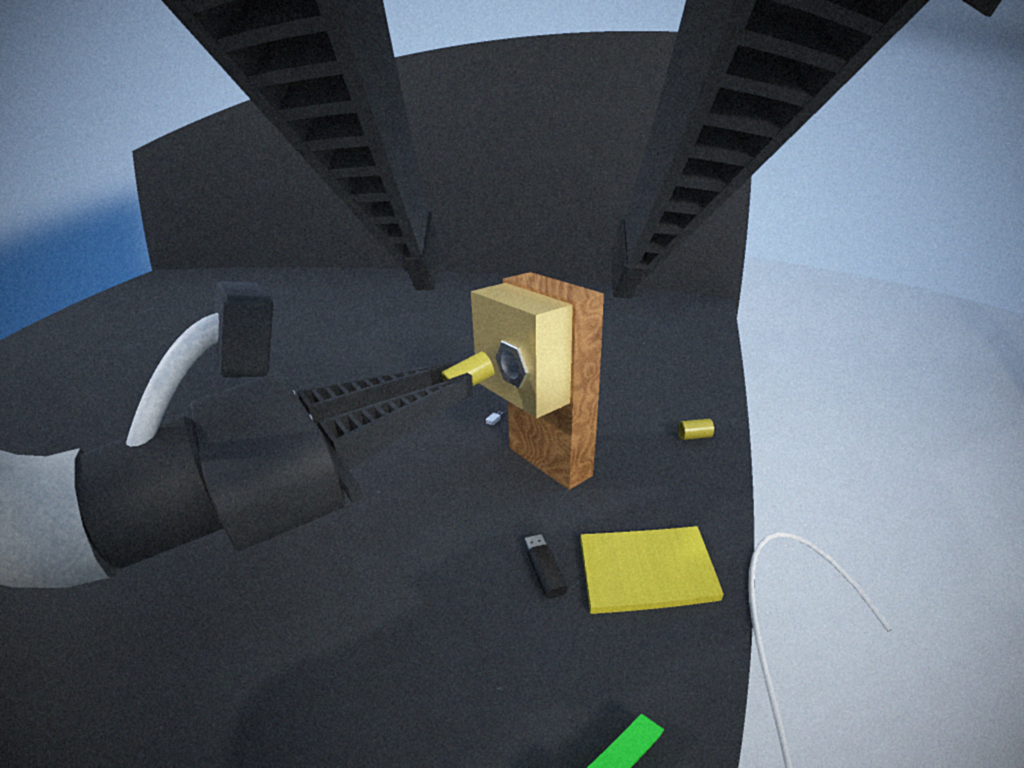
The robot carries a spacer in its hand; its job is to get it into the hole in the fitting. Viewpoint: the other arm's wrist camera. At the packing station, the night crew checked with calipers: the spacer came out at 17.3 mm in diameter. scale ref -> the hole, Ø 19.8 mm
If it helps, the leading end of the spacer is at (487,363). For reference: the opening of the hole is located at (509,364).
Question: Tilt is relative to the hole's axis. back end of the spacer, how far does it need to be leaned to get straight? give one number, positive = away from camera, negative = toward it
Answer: -13°

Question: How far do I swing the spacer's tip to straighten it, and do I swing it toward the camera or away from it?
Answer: 13°, away from the camera

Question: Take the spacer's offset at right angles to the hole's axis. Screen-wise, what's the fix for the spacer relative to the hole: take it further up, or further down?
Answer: Take it further down on the screen.

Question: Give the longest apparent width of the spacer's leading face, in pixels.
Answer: 26 px

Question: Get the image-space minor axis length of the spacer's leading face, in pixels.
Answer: 8 px

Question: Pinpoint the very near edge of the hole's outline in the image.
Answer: (517,362)

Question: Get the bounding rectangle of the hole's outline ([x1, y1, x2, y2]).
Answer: [500, 350, 519, 379]

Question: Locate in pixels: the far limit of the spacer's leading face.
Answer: (483,364)

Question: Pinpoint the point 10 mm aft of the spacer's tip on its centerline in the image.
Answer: (474,370)

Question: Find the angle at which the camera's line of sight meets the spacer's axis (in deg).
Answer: 72 degrees

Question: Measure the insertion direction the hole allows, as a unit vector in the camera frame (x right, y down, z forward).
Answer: [0.79, -0.31, 0.54]

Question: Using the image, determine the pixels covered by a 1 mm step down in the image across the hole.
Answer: 1.5

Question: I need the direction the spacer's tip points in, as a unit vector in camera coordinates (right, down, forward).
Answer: [0.82, -0.46, 0.33]

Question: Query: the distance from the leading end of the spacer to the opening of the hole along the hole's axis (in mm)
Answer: 15.1 mm

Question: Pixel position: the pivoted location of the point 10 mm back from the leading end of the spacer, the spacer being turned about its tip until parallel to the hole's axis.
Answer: (474,367)

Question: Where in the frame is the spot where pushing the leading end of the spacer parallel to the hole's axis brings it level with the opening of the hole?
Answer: (505,356)
